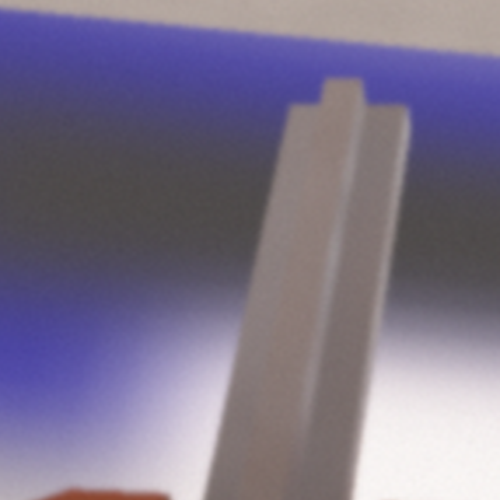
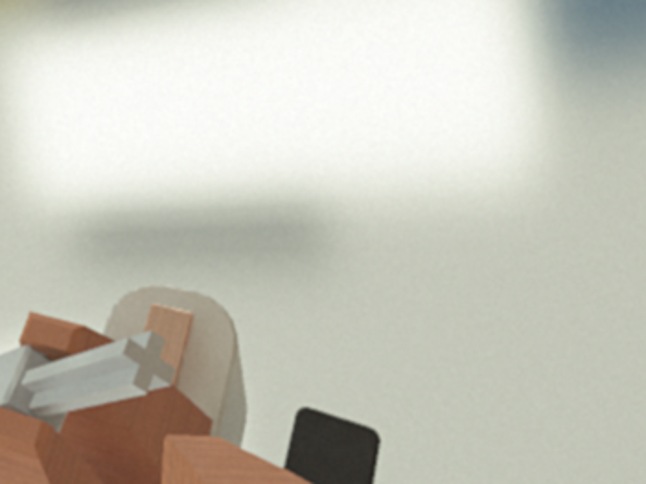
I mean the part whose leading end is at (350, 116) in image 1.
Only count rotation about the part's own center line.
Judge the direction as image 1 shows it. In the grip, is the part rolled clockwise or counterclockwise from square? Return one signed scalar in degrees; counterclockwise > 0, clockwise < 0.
4
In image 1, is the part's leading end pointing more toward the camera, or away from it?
away
